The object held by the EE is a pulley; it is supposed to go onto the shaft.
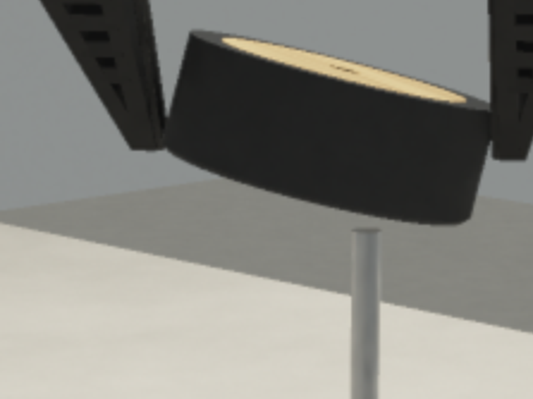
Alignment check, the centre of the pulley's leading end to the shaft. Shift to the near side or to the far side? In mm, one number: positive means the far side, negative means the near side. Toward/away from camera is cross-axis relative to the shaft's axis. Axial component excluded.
-1.8

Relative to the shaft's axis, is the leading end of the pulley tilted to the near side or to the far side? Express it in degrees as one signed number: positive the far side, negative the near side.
-2.2

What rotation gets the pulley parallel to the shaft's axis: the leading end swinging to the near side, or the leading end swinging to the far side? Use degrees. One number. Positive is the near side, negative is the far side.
-2.2

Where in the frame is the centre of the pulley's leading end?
(315, 183)

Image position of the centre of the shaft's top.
(367, 230)

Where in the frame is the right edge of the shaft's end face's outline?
(381, 230)

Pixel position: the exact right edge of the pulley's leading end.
(469, 221)

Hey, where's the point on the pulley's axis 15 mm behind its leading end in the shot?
(342, 79)

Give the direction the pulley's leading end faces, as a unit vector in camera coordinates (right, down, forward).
[-0.25, 0.97, -0.02]

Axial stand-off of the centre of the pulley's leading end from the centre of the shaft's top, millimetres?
6.2 mm

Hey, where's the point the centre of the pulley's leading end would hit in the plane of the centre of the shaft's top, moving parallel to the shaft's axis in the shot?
(314, 227)
